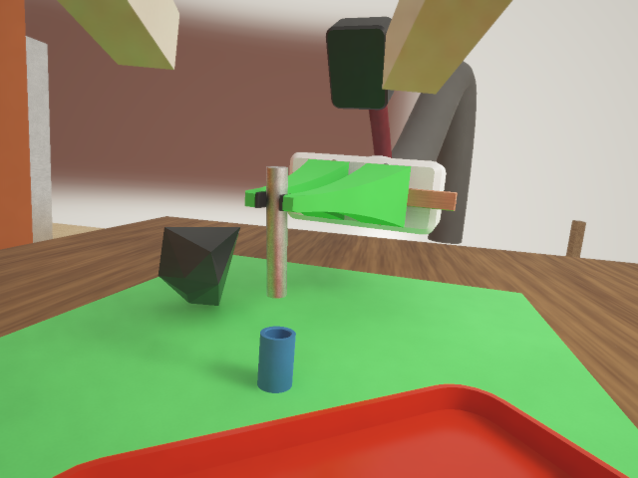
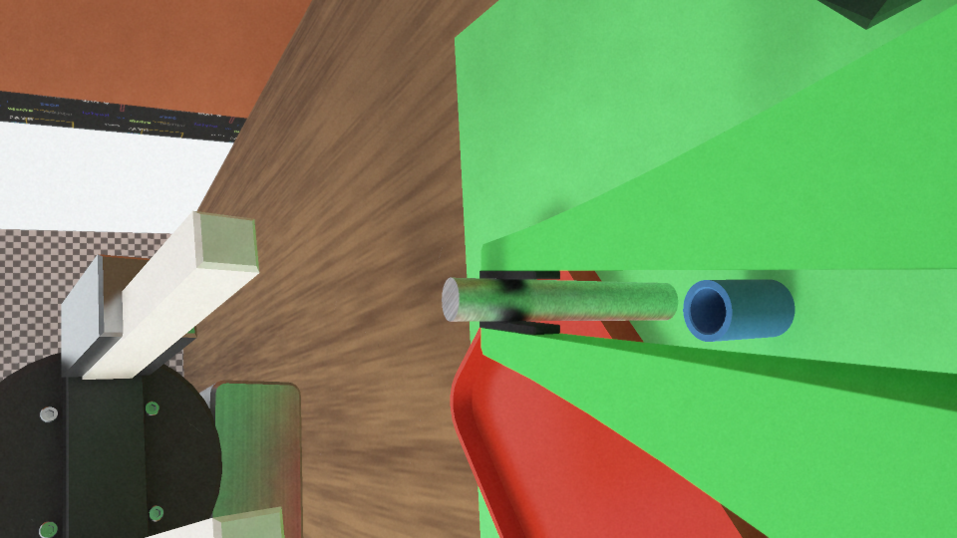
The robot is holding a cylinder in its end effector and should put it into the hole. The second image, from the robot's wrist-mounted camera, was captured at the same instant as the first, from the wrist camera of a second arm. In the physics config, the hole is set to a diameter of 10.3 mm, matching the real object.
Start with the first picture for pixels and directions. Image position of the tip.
(276, 294)

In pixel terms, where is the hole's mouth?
(278, 332)

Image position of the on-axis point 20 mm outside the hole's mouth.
(281, 284)

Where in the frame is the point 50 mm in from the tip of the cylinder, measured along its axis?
(277, 167)

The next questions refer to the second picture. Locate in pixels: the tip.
(665, 301)

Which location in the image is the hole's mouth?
(706, 310)

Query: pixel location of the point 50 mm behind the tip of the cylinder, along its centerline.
(450, 299)

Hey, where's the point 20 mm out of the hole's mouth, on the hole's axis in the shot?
(641, 313)

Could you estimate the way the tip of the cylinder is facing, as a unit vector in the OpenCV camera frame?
[0.90, 0.03, 0.44]

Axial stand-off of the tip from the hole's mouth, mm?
15 mm

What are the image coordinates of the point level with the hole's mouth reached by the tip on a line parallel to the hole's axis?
(713, 300)

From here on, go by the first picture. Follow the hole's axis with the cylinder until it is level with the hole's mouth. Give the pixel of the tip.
(274, 330)

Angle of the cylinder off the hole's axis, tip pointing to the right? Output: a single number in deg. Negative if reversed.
3

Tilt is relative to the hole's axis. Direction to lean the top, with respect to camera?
Away from the camera.

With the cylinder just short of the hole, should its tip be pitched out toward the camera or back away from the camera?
Out toward the camera

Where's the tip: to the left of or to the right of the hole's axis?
left

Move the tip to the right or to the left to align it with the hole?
right

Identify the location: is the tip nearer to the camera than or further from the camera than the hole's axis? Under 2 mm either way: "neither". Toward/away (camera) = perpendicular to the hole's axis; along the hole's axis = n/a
further

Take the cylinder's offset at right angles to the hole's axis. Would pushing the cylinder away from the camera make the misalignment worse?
Yes

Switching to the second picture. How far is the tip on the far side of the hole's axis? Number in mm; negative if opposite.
-2

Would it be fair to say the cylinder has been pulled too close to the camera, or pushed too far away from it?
pulled
